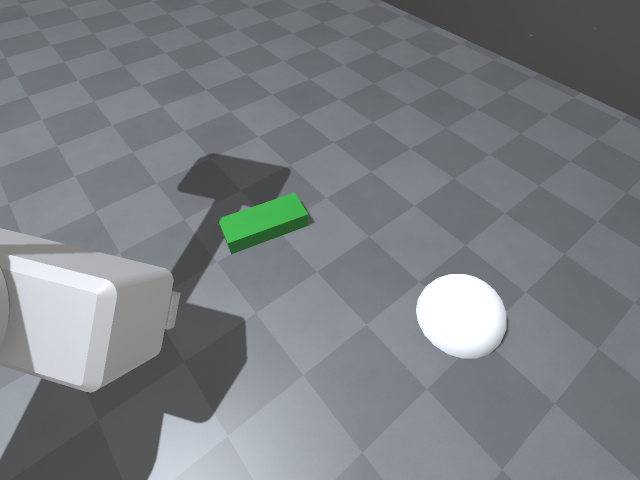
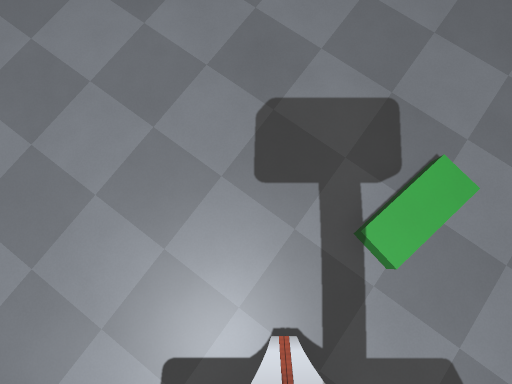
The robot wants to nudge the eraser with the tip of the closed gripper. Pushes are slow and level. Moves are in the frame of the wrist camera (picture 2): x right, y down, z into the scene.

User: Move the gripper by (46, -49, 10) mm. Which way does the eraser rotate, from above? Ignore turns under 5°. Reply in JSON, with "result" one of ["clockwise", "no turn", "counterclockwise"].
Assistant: {"result": "clockwise"}
